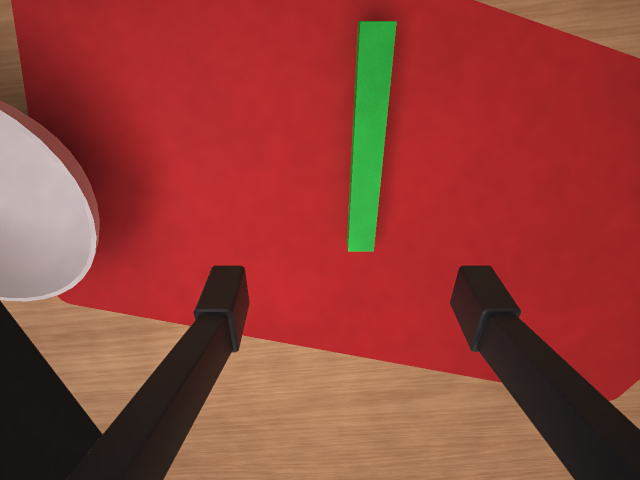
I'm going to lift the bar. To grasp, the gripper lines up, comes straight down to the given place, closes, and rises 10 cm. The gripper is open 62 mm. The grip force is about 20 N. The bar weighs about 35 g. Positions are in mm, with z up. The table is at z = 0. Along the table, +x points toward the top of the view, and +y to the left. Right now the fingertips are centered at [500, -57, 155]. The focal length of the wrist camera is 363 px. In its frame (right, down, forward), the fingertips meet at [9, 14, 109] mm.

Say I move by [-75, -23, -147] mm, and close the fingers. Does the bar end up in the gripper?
Yes
